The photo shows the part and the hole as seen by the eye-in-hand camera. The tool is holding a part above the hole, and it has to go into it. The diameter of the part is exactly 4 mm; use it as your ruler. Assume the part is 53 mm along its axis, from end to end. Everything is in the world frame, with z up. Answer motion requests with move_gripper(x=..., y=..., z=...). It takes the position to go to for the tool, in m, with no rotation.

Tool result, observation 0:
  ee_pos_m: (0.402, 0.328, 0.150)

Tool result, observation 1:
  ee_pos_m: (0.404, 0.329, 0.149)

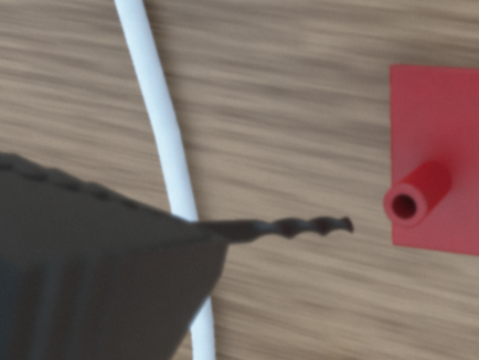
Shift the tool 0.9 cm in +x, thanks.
move_gripper(x=0.413, y=0.329, z=0.149)
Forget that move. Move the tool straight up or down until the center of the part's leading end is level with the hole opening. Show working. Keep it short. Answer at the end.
Now at (0.404, 0.329, 0.149)
Move by (0.000, 0.000, -0.004)
x: 0.404 + 0.000 = 0.404
y: 0.329 + 0.000 = 0.329
z: 0.149 - 0.004 = 0.145
Answer: move_gripper(x=0.404, y=0.329, z=0.145)
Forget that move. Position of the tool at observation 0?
(0.402, 0.328, 0.150)
